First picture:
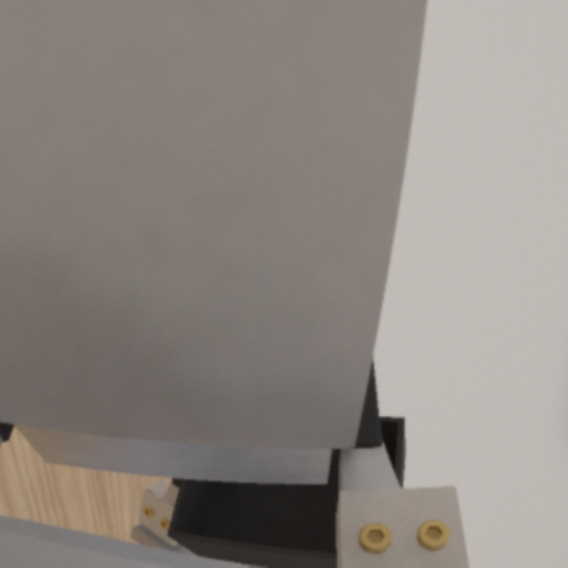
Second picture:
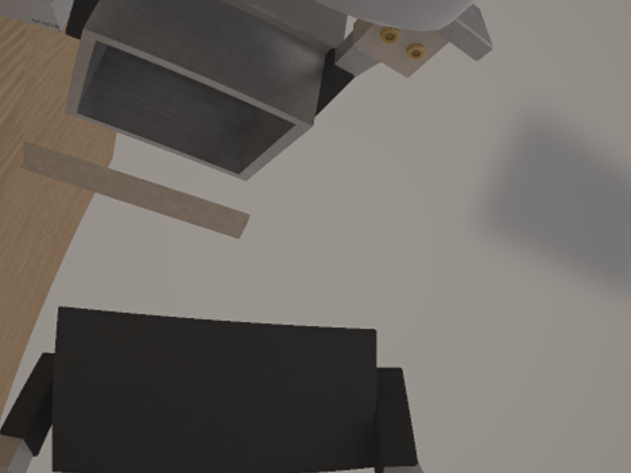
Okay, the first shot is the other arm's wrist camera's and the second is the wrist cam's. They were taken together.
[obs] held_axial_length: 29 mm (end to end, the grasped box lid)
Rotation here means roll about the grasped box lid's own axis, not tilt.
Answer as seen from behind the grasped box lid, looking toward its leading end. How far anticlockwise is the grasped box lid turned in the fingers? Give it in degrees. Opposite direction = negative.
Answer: -24
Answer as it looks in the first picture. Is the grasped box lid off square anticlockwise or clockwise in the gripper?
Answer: Anticlockwise
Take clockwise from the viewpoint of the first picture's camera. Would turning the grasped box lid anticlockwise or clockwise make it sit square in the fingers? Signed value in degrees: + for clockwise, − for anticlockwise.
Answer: 24
